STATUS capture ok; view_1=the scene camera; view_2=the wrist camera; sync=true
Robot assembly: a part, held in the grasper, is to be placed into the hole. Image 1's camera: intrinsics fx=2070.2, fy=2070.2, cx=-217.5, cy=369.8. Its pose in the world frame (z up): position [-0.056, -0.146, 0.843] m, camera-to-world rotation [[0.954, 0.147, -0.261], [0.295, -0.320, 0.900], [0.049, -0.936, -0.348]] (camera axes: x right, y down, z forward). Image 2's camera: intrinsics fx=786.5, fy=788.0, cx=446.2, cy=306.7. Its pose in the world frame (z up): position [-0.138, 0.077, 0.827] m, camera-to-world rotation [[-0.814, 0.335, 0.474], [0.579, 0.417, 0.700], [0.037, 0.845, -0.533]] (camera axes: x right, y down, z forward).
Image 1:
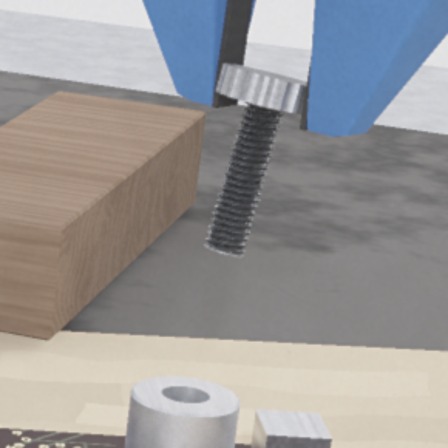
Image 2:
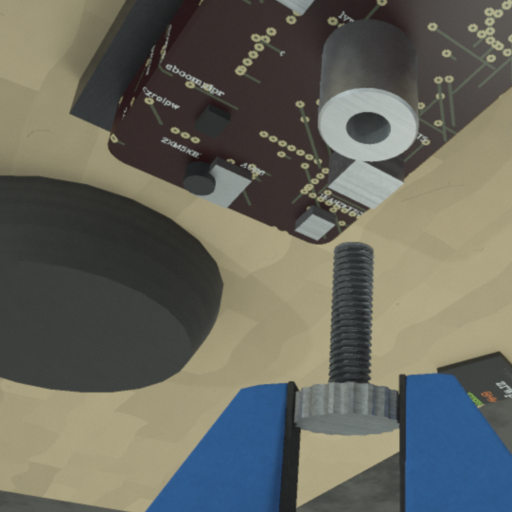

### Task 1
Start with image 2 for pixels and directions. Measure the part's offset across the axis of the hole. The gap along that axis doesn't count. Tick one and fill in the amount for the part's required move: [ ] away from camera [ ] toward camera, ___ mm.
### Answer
Toward camera, 2.2 mm
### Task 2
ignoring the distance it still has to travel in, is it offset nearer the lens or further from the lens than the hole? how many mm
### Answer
further from the lens, 2.2 mm
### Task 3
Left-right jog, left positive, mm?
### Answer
-1.7 mm
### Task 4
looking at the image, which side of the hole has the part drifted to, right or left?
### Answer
left
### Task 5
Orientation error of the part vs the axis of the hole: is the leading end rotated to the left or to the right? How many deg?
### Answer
right, 0.2°
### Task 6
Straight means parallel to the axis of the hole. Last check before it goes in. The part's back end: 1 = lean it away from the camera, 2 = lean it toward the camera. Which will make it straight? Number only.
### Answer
2
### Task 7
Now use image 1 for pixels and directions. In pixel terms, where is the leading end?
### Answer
(223, 251)
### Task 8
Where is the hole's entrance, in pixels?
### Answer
(185, 394)
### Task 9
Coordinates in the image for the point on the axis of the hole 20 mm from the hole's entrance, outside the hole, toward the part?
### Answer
(201, 265)
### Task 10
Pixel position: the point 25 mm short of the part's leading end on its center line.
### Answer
(272, 81)
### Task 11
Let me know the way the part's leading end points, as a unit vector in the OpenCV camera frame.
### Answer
[-0.22, 0.94, 0.24]
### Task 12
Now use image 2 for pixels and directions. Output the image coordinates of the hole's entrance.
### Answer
(368, 128)
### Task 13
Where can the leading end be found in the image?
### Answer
(354, 249)
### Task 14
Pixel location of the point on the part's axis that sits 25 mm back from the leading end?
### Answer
(348, 418)
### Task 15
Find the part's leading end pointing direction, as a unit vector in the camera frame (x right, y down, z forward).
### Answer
[-0.01, -0.94, 0.35]
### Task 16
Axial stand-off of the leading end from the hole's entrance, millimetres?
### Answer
22.2 mm
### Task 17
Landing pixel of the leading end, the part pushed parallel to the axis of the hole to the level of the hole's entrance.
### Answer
(357, 137)
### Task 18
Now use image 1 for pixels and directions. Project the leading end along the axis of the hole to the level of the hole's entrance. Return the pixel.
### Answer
(204, 396)
